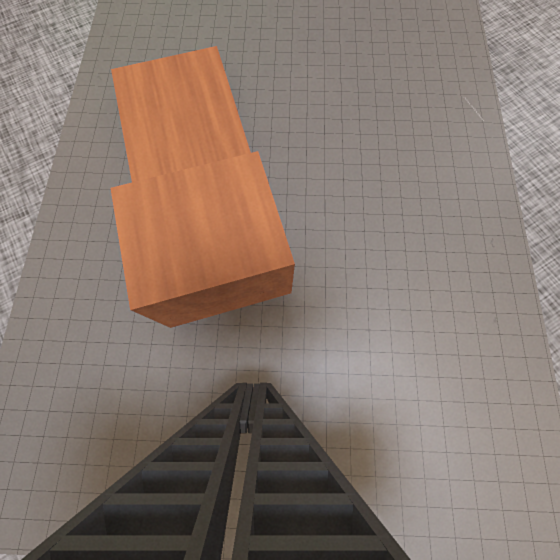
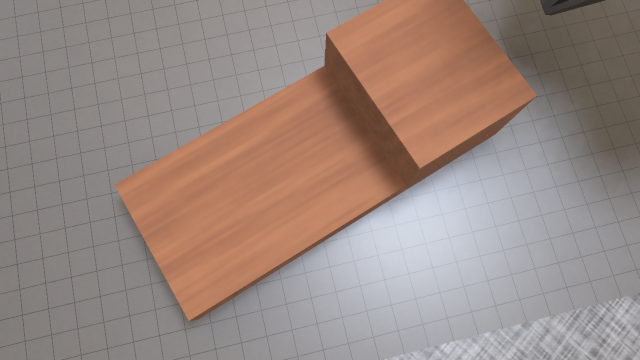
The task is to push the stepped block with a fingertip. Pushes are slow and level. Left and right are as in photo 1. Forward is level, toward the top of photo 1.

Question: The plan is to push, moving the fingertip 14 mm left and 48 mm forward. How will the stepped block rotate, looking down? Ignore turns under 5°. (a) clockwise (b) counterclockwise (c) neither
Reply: c
